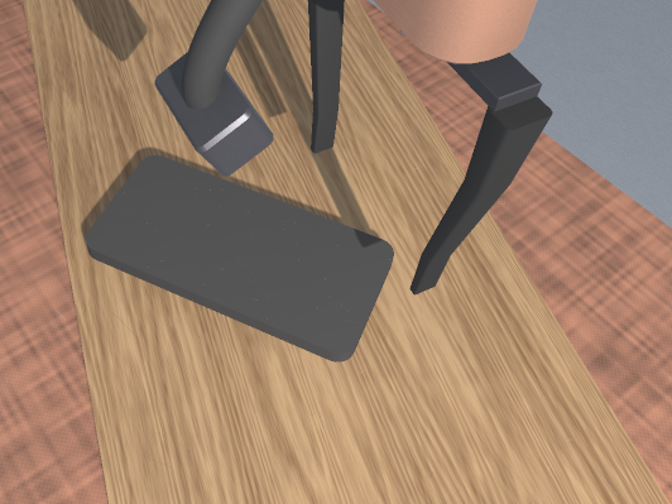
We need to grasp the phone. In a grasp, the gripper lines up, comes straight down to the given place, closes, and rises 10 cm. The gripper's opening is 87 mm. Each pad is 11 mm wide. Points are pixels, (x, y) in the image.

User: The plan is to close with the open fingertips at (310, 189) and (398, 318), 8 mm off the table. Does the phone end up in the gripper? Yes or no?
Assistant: No
